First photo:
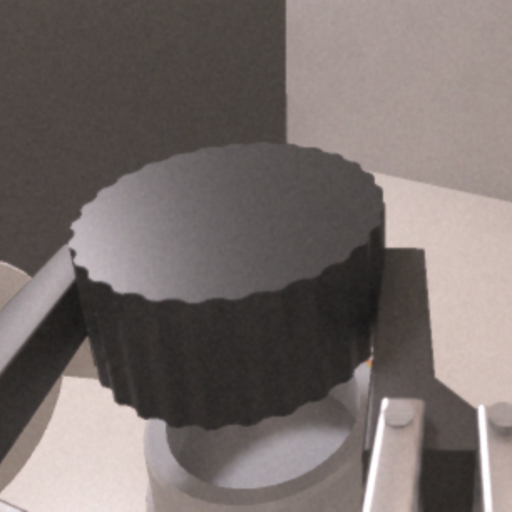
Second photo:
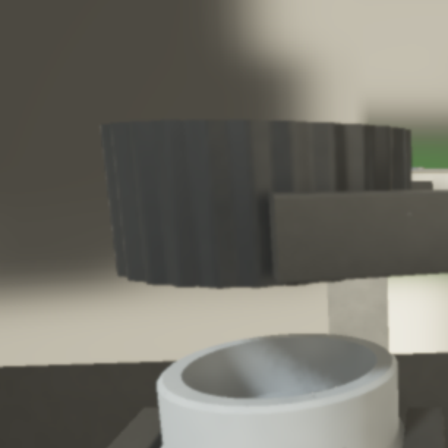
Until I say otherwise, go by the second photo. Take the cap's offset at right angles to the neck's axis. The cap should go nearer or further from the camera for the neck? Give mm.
Further, 2.4 mm.
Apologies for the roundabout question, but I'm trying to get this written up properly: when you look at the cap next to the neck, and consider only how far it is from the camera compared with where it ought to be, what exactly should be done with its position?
Move it farther from the camera
